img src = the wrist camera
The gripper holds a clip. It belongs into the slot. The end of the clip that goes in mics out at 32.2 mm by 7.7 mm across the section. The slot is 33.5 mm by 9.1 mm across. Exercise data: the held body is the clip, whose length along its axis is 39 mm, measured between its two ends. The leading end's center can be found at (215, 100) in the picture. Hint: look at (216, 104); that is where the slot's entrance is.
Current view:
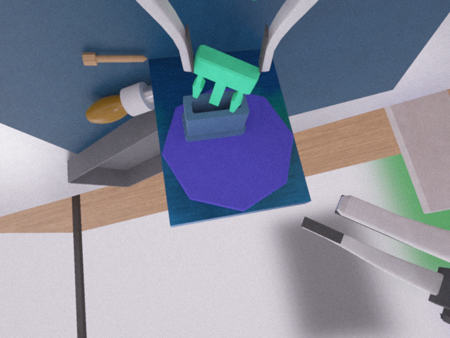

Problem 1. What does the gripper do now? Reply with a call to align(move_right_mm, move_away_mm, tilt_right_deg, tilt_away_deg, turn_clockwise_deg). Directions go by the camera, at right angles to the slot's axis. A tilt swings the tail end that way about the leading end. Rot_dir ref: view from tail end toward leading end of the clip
align(1.3, -1.0, -7, -2, -27)

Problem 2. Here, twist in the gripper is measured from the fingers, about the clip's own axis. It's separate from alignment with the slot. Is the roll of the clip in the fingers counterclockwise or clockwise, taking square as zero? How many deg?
17° clockwise
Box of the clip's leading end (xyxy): [192, 87, 236, 112]
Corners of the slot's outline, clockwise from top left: (190, 101), (238, 96), (241, 107), (192, 113)
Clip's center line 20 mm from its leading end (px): (221, 82)
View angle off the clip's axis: 34°
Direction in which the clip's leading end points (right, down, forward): [-0.23, 0.31, 0.92]
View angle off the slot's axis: 30°
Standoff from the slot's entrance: 4 mm
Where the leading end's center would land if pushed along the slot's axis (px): (214, 103)
